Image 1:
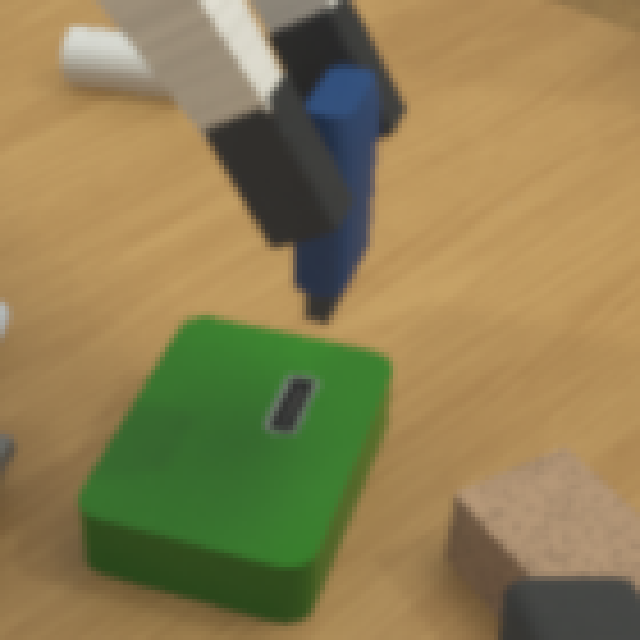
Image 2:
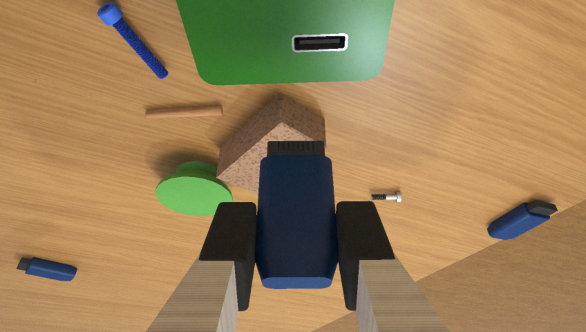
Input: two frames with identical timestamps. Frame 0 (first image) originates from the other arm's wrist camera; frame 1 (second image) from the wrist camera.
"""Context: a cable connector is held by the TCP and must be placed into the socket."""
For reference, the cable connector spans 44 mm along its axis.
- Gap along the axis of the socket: 39 mm
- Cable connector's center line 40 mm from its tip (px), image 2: (296, 266)
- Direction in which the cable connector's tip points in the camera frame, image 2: [0.00, -0.81, 0.59]
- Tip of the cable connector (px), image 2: (295, 145)
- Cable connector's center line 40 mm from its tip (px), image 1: (339, 113)
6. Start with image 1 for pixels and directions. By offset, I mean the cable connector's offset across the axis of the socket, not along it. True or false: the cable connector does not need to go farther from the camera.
False
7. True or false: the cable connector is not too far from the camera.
True
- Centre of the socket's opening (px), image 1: (292, 404)
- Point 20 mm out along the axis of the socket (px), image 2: (322, 81)
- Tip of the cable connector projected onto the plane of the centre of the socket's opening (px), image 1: (321, 440)
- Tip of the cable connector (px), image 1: (329, 296)
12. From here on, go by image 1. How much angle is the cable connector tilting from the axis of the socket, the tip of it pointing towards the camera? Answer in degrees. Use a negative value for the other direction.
0
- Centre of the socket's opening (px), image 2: (319, 43)
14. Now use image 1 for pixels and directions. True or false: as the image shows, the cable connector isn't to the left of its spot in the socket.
True
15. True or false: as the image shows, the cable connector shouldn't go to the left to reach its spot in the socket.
False
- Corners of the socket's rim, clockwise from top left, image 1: (292, 376), (316, 381), (291, 433), (267, 427)
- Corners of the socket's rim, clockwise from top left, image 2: (293, 37), (345, 35), (344, 48), (294, 50)
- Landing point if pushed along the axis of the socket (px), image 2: (295, 65)
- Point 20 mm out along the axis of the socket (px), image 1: (294, 334)
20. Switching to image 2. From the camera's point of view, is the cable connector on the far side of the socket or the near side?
The far side
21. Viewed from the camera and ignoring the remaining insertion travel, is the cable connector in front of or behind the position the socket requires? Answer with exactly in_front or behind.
behind
